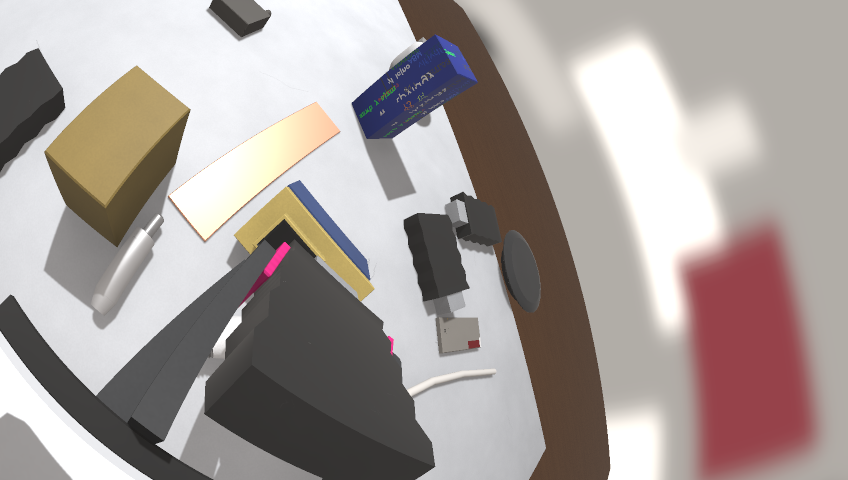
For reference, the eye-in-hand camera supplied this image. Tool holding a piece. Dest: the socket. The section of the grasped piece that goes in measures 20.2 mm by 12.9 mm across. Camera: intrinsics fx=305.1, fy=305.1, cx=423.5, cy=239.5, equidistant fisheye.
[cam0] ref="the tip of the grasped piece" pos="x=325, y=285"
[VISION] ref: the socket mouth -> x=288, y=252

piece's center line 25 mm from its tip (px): x=324, y=317
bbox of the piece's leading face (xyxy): [295, 255, 355, 312]
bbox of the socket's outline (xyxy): [259, 222, 317, 282]
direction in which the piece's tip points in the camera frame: [-0.29, -0.23, 0.93]
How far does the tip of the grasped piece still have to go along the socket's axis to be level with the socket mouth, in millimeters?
Unclear from nearly end-on: probably 12 to 26 mm. A side view would settle it.
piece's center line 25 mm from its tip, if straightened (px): x=330, y=310
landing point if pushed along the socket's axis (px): x=323, y=274
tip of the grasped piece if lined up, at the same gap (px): x=286, y=260
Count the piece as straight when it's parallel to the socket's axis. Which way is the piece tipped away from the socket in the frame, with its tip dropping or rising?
rising
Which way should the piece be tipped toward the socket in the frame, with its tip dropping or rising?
dropping
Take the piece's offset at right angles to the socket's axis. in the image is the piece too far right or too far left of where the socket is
too far right
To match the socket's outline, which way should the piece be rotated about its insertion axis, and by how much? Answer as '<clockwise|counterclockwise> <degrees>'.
clockwise 3.8
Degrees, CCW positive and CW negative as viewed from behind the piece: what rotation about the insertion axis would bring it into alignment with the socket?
-3.8°
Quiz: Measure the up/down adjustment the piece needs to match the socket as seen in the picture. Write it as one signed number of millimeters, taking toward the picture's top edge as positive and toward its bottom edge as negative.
+10 mm
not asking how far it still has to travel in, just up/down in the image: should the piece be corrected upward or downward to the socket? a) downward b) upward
b
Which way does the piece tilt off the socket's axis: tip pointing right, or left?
right
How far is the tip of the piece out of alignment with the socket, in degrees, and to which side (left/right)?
4.6 degrees, right
